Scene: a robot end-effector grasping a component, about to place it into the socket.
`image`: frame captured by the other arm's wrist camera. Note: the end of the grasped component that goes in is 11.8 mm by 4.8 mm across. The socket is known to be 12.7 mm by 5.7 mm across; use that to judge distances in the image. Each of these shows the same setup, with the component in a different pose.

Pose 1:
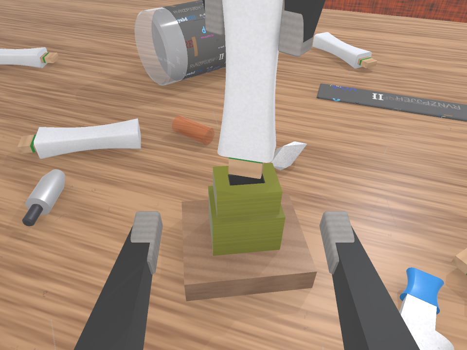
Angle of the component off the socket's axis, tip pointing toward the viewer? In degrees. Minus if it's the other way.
0
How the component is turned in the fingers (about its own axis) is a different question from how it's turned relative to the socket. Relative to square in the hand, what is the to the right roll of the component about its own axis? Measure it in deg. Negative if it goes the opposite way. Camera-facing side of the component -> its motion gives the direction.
24
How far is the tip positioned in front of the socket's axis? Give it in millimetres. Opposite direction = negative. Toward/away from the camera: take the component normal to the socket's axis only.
4.0
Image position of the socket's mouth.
(246, 178)

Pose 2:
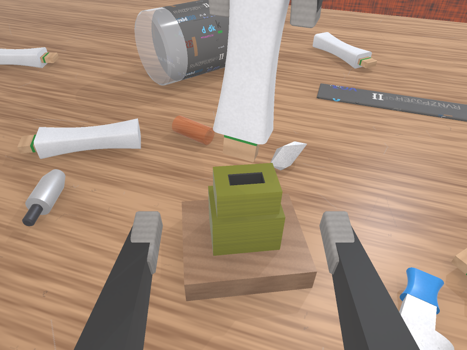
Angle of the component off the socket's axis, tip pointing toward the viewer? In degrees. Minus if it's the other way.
1
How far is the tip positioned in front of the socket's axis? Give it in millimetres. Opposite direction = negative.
0.2
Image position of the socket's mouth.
(246, 178)

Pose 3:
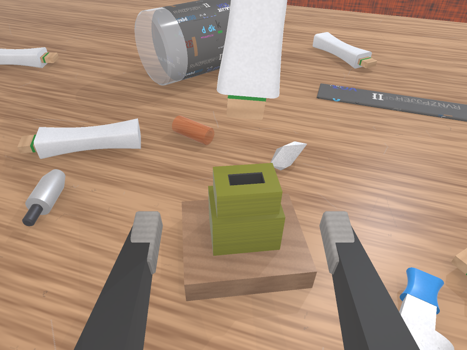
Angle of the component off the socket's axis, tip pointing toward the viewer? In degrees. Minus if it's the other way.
-4
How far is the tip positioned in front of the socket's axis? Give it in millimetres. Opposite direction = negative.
0.5
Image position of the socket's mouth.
(246, 178)

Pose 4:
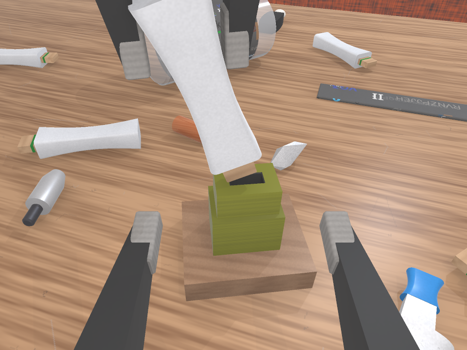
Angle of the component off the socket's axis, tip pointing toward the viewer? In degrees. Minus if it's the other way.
-12
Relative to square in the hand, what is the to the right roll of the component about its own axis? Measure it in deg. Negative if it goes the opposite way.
1
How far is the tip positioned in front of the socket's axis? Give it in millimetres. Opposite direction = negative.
0.3
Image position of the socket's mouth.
(246, 178)
